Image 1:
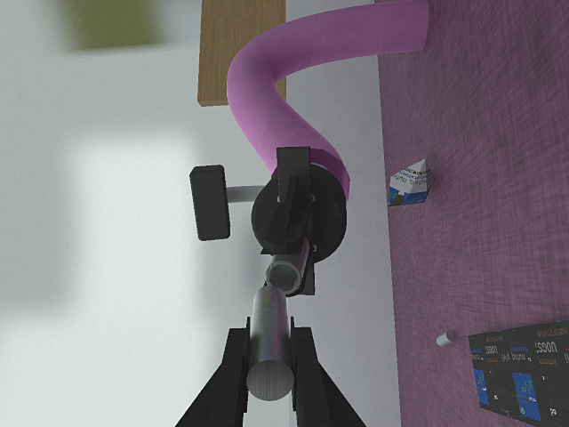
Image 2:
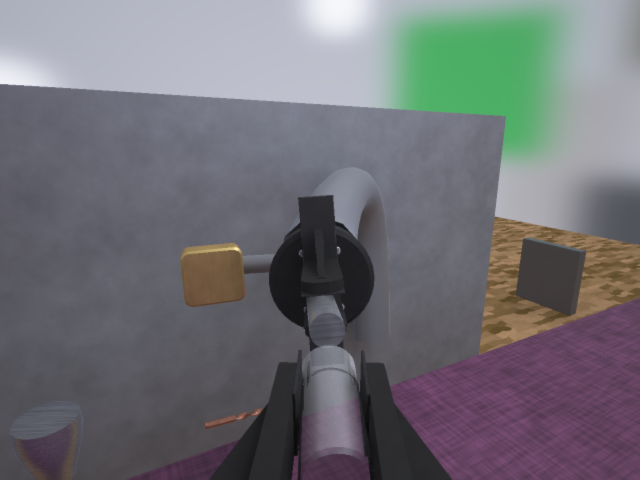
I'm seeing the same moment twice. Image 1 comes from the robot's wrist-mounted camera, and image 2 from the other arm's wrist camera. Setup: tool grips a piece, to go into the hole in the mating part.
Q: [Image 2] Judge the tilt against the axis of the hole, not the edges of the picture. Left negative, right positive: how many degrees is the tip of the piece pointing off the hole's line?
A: 3°
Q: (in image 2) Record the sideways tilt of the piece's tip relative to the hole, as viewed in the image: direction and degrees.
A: Right, 3°
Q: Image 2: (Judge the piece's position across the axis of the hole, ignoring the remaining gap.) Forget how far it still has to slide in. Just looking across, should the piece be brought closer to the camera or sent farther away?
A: farther away
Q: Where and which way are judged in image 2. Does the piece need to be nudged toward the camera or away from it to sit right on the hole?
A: Away from it
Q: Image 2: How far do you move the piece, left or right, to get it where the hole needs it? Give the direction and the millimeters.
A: 0.7 mm left
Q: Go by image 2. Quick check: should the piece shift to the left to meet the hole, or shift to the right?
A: It should shift to the left.
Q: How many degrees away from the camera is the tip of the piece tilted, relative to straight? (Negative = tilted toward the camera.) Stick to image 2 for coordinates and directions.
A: -12°
